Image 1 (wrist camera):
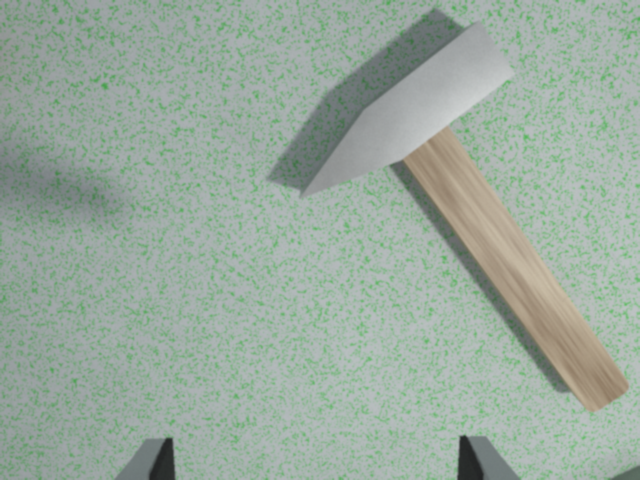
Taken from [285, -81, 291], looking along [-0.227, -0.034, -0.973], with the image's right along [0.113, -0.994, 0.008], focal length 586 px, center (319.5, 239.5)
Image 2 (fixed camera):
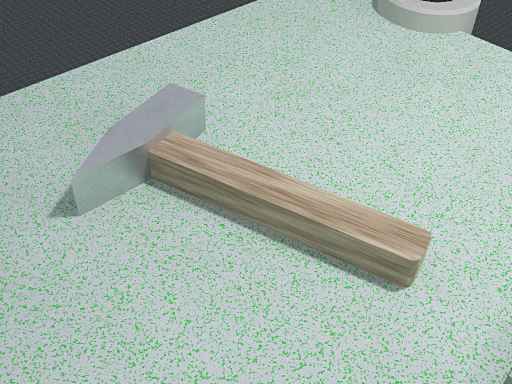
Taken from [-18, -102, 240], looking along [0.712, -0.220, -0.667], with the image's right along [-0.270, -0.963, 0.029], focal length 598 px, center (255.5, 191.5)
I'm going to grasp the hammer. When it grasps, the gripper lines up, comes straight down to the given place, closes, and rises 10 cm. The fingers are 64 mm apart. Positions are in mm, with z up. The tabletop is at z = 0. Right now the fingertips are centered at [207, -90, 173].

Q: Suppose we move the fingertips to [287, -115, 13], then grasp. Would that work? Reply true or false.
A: false

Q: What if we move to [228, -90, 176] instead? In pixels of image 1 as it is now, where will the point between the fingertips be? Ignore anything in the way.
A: [328, 383]
